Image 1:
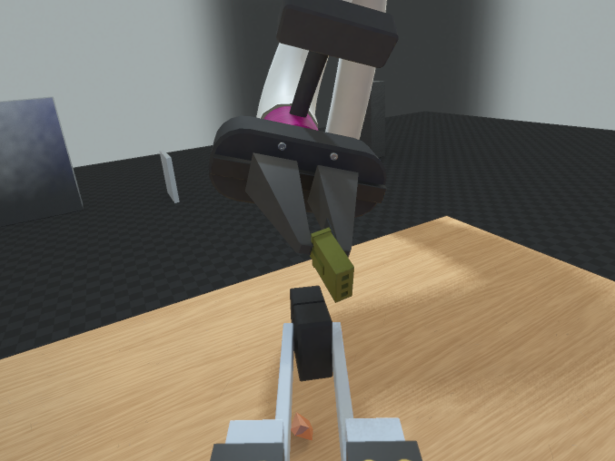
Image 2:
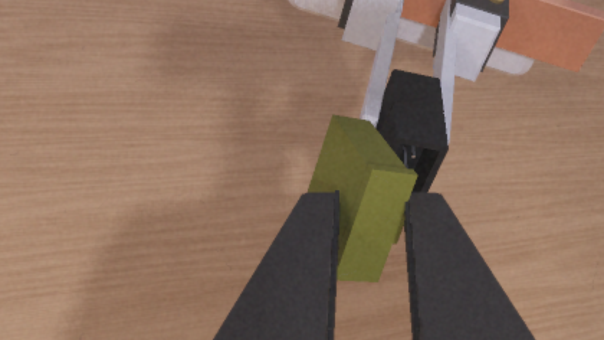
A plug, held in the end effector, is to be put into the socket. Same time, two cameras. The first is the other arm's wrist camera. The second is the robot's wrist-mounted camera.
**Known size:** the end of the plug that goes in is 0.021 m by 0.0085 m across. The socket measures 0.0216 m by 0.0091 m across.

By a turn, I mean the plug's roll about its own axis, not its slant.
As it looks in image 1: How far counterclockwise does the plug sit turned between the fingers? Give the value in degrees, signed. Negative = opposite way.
19

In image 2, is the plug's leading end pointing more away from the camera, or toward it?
Away

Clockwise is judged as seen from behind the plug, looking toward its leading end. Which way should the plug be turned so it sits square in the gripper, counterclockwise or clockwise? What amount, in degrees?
Counterclockwise, 19 deg

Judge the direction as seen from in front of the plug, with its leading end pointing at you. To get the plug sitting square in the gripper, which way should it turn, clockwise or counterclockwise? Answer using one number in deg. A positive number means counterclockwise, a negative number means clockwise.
-19
